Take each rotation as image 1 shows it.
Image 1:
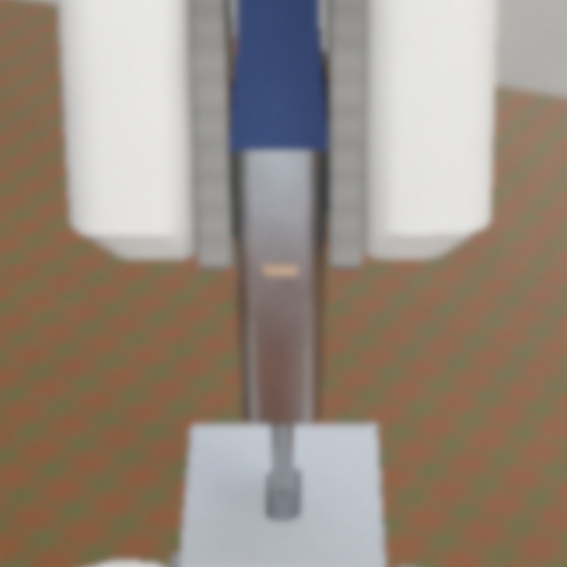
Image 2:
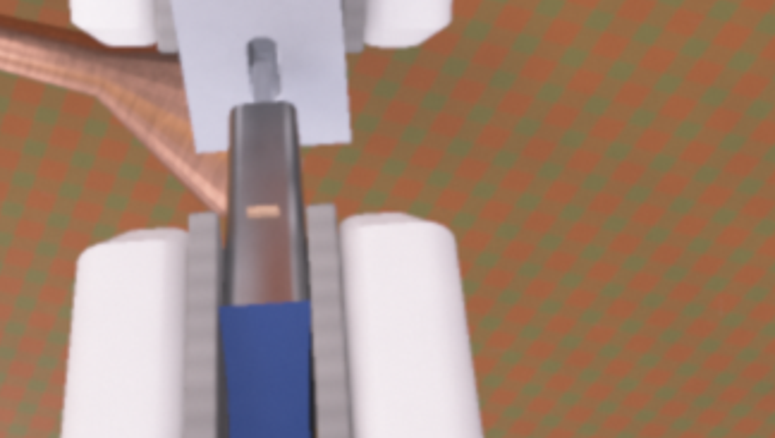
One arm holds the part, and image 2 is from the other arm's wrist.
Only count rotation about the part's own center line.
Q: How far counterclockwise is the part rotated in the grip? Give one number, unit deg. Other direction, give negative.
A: 0
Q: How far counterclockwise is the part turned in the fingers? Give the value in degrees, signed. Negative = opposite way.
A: 0
